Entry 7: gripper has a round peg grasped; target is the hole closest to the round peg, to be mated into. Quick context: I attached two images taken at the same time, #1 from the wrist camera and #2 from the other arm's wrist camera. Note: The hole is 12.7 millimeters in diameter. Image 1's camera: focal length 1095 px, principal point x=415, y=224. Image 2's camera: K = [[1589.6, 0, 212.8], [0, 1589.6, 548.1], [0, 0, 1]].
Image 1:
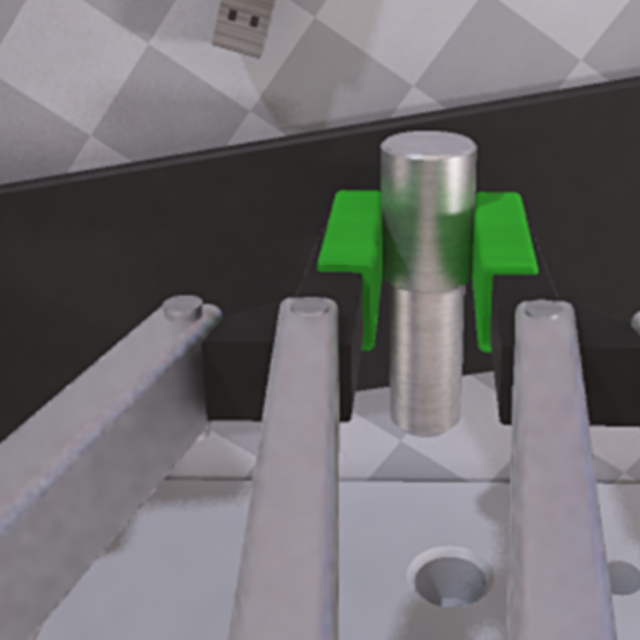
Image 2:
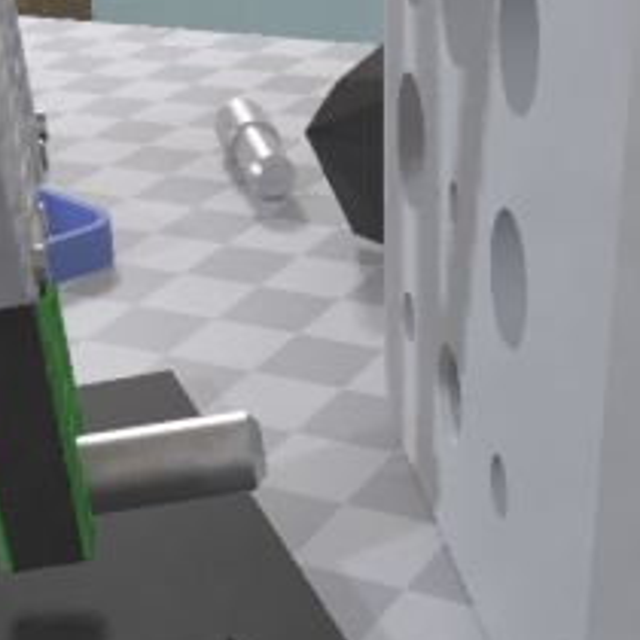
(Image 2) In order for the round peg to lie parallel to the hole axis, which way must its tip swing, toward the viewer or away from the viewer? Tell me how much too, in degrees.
Away, 2°

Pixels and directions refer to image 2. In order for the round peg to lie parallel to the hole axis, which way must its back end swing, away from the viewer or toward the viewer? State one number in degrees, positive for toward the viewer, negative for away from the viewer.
2

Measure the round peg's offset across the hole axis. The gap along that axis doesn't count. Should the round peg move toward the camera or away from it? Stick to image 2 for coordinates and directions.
away

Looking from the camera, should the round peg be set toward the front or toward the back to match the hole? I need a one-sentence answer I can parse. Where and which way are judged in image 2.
It should be set toward the back.
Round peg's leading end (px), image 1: x=425, y=424
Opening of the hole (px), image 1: x=450, y=575
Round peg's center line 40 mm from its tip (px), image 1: x=428, y=199
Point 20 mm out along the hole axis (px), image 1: x=451, y=482
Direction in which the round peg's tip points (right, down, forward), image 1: [-0.01, 0.94, 0.34]
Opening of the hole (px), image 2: x=449, y=393
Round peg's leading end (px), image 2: x=262, y=448
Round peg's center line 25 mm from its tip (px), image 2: x=95, y=474
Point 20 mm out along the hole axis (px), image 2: x=317, y=405
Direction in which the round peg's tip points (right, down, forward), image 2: [0.99, -0.16, 0.01]
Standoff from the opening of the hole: 29 mm
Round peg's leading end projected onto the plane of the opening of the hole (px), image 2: x=455, y=429
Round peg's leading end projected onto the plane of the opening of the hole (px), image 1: x=424, y=560

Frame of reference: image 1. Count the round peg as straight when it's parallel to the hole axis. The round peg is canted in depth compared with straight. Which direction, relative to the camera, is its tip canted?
Toward the camera

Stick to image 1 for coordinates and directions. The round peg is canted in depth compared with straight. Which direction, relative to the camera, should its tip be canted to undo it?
Away from the camera
